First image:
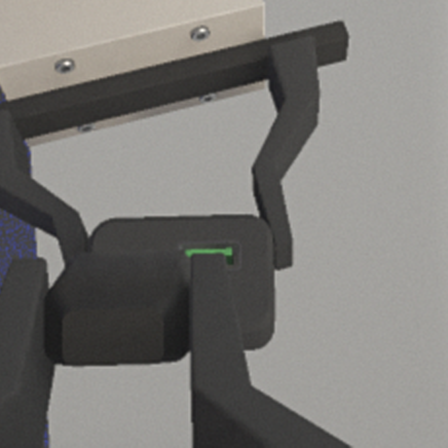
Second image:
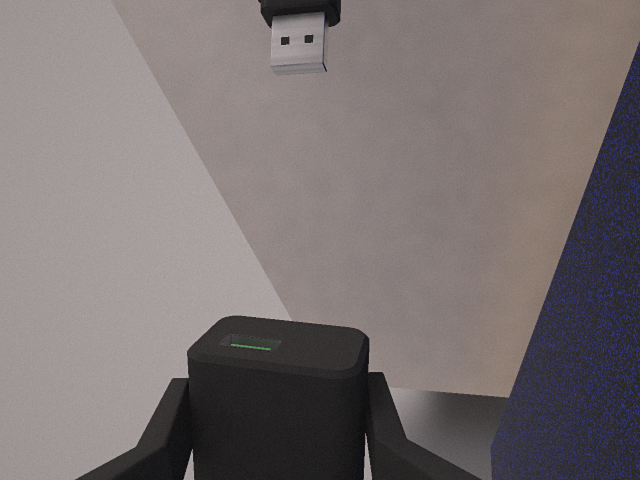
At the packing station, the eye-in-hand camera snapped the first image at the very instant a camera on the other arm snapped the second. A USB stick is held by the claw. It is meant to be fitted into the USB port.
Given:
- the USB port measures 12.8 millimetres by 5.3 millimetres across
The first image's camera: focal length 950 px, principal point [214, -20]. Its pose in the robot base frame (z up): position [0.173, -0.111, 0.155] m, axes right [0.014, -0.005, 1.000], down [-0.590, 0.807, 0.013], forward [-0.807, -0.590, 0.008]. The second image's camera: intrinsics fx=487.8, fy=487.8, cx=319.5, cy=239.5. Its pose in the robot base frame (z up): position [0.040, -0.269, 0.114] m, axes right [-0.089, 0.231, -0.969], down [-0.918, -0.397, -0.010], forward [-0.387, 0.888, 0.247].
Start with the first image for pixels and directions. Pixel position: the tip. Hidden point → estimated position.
[135, 266]
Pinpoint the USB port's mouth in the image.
[208, 256]
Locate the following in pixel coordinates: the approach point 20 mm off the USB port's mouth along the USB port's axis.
[202, 237]
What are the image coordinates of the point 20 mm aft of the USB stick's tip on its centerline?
[125, 298]
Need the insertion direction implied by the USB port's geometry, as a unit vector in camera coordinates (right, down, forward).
[0.05, 0.44, 0.89]
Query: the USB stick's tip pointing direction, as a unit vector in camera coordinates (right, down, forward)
[-0.02, 0.09, 1.00]
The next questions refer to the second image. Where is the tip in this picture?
[298, 69]
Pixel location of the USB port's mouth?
[251, 342]
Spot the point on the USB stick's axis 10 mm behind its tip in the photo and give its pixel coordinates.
[300, 27]
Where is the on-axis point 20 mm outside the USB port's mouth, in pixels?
[249, 258]
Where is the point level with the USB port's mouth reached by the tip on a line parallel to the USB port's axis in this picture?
[297, 324]
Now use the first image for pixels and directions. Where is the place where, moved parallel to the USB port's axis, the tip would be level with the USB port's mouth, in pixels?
[172, 317]
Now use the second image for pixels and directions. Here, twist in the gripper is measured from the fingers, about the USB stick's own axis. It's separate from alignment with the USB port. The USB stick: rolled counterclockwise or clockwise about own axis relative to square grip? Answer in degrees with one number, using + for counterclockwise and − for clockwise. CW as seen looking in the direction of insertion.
0
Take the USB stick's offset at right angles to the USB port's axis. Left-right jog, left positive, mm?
11.0 mm
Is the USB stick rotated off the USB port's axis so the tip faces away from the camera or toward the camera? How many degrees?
21 degrees toward
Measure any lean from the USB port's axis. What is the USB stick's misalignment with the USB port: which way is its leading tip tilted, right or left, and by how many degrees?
Left, 3 degrees
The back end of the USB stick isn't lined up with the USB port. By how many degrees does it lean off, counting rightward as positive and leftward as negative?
+3°
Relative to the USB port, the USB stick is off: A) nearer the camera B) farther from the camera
B
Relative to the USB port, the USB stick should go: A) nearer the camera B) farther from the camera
A
